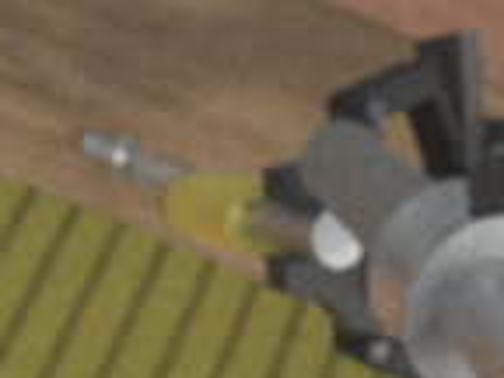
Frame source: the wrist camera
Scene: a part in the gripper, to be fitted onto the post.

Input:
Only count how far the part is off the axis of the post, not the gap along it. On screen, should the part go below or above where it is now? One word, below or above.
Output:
below
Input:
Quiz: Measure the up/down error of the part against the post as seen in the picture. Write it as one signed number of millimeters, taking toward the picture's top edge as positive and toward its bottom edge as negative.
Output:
+15 mm
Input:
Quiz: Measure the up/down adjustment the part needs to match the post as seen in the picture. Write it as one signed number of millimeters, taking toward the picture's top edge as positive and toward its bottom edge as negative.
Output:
-15 mm
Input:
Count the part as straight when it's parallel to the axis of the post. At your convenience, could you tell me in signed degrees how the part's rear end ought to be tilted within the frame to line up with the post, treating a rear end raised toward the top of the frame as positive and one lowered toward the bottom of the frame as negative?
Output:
+19.1°
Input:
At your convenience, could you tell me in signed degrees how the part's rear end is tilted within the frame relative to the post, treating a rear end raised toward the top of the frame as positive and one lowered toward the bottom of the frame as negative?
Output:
-19.1°
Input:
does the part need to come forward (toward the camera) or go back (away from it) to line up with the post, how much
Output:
back, 5 mm
